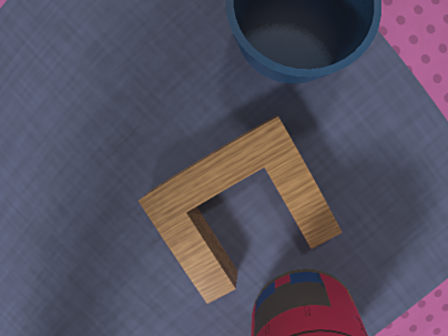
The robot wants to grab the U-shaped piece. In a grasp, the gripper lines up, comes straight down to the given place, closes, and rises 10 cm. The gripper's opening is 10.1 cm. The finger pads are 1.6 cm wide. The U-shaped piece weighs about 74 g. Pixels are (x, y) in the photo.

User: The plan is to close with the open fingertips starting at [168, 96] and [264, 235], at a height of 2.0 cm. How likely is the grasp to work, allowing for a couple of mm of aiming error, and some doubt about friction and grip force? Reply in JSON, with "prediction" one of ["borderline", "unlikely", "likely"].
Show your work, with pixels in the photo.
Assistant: Way in: clear.
The fingers overlap it by 0.8 cm from their tips.
Width at the pads: 2.0 cm
Once gripped, the pads press on it head-on.
Weight: about 74 g
Center of mass: [235, 199], 2.1 cm horizontally from the middle of where it's gripped
The pads can hold that.
Answer: {"prediction": "likely"}
